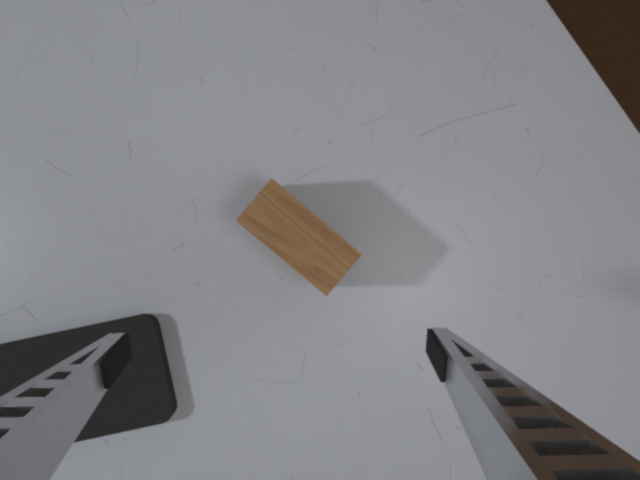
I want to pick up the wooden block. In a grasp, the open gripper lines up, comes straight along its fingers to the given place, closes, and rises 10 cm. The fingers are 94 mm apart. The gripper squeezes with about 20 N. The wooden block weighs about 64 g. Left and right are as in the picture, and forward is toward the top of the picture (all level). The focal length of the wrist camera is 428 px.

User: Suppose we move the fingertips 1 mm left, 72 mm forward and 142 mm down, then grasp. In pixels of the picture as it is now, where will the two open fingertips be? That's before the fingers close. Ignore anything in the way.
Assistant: (221, 174) and (366, 172)

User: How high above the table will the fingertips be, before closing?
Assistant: 23 mm

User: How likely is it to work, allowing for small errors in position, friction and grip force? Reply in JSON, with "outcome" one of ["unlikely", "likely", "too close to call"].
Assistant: {"outcome": "unlikely"}

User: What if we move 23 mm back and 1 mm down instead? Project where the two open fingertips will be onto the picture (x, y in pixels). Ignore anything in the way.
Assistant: (133, 416) and (424, 410)

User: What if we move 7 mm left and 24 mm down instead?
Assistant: (139, 327) and (390, 323)

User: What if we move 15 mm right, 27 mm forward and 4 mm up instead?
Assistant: (172, 261) and (476, 257)

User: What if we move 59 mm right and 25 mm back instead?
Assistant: (318, 419) and (606, 413)

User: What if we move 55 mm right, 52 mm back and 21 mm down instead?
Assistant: (305, 469) and (555, 463)

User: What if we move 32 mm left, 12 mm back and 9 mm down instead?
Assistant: (47, 373) and (325, 368)

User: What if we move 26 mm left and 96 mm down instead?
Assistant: (156, 297) and (330, 294)
